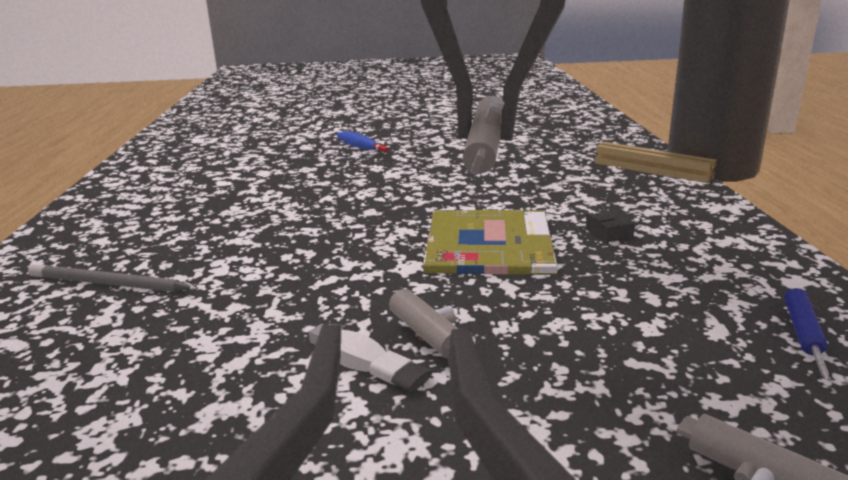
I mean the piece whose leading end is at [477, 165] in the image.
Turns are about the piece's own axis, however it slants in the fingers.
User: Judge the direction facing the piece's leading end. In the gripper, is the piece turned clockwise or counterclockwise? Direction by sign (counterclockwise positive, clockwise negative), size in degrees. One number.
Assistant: -21
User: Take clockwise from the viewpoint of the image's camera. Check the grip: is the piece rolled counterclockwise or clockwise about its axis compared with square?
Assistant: clockwise
